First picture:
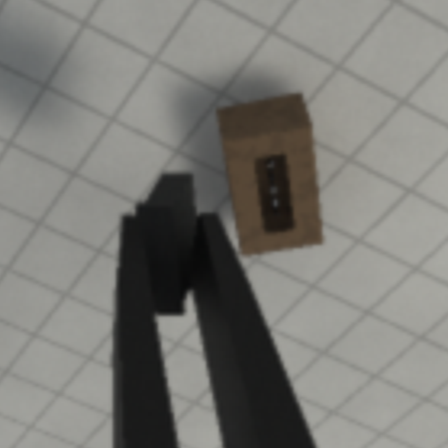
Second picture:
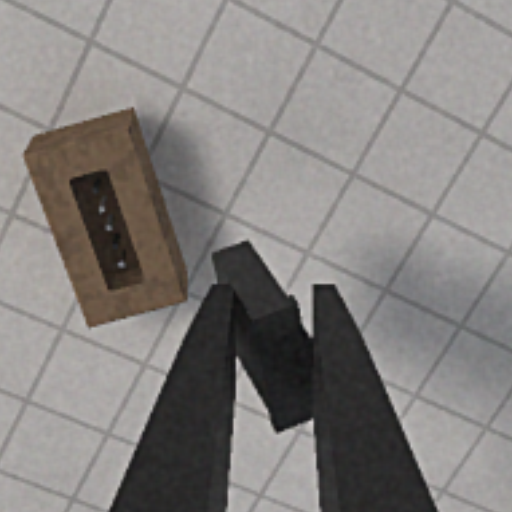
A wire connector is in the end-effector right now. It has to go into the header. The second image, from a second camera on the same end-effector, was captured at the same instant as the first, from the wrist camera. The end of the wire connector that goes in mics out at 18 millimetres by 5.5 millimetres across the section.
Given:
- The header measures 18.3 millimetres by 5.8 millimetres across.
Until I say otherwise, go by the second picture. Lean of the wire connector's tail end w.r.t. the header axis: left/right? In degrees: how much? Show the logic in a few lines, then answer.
Leading end at [241, 297]
10 mm back along its center line: [267, 339]
If it were straight, that would be at [244, 329]
The difference has a component of 24.1 px right
At about 7.78 px/mm, that's 24.1 / 7.78 = 3.1 mm
Its tail end leans asin(3.1 / 10) = 18° that way, so its leading end points left
Final answer: right, 18 degrees
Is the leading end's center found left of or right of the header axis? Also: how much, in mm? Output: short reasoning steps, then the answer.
Leading end at [241, 297], header at [107, 231]
Gap along the axis ≈ 14.7 mm
Pushed straight in, it lands at [236, 258]
Its miss has a component of 129.8 px right
Scale that way ≈ 6.79 px/mm
Offset = 129.8 / 6.79 = 19.1 mm
Final answer: right, 19.1 mm
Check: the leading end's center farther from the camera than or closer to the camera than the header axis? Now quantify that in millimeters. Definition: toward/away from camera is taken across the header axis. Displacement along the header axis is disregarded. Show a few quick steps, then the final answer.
The second picture: leading end at [241, 297], header at [107, 231]
The first picture: leading end at [181, 219], header at [274, 195]
Let g be the gap along the axis, d the offset away from the second picture's camera, and s the offset to the right in the second picture
s ≈ 19.1 mm
In the second picture it looks 4.8 mm out along the axis: 0.35 g + 0.92 d - 0.17 s = 4.8
In the first picture it looks 0.4 mm out along the axis: 0.61 g - 0.72 d - 0.33 s = 0.4
Solving: g = 14.7 mm, d = 3.2 mm
Final answer: farther, 3.2 mm
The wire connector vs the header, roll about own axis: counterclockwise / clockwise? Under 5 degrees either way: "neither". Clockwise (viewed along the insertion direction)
neither
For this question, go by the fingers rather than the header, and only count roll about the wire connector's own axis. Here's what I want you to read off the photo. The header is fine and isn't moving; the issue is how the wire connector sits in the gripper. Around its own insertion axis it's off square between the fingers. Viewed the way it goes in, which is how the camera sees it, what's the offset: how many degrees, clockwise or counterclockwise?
9 degrees counterclockwise
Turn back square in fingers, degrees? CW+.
+9°
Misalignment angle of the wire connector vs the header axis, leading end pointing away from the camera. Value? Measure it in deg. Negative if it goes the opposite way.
-10
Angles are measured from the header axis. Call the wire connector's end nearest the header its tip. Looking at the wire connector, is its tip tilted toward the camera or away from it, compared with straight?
toward
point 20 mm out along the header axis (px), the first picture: [291, 263]
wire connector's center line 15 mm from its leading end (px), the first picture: [162, 257]
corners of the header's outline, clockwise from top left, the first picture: [253, 158], [286, 152], [295, 229], [264, 235]
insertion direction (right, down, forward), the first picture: [0.09, -0.63, 0.77]
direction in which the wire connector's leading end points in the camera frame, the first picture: [0.38, -0.43, 0.82]
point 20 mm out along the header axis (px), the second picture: [96, 284]
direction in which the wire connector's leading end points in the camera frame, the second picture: [-0.36, -0.54, 0.76]
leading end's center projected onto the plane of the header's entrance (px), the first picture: [176, 171]
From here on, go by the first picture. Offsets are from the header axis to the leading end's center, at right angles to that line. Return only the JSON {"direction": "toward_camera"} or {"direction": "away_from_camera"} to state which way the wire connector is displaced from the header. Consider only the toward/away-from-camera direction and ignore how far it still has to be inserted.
{"direction": "toward_camera"}
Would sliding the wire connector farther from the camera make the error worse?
No
